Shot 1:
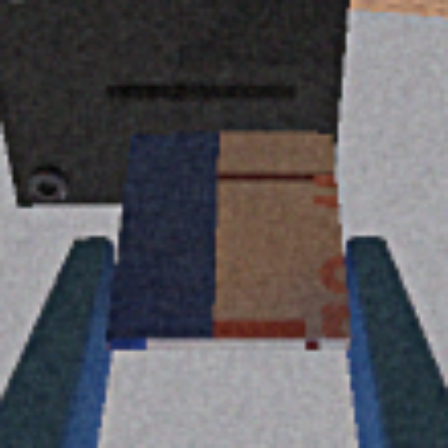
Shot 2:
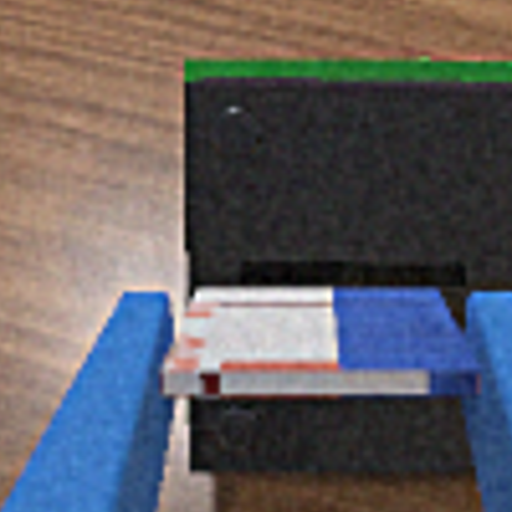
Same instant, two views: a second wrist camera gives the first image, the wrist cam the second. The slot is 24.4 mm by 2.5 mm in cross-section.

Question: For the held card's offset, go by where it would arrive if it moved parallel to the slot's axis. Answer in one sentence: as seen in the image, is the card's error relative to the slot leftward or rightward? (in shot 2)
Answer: Its error is leftward.
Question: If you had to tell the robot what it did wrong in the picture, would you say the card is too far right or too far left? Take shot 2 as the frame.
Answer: I'd say it's too far left.
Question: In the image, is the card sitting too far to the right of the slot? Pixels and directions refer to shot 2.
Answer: No
